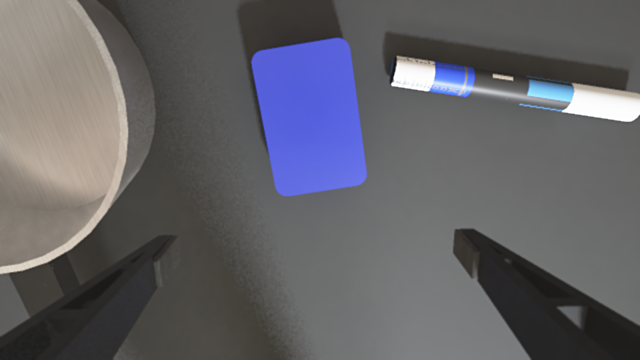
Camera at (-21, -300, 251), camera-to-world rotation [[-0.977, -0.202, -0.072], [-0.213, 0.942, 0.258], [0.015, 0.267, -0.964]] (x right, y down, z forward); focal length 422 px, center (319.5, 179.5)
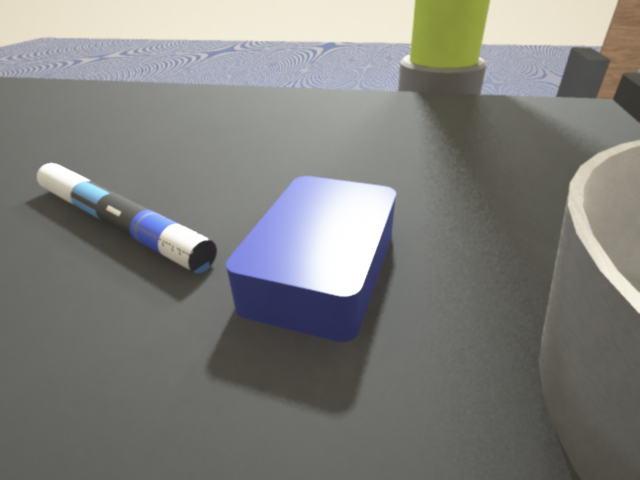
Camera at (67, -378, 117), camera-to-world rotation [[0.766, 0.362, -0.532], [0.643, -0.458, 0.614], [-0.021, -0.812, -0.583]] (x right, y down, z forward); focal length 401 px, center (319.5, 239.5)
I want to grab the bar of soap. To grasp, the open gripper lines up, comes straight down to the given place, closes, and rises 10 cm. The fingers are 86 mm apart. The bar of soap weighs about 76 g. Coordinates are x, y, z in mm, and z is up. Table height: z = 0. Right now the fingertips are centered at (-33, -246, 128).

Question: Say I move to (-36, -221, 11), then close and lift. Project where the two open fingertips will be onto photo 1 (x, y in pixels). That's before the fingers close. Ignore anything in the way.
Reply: (239, 203) and (383, 200)

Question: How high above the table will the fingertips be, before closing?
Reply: 11 mm

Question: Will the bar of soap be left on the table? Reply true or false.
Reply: true
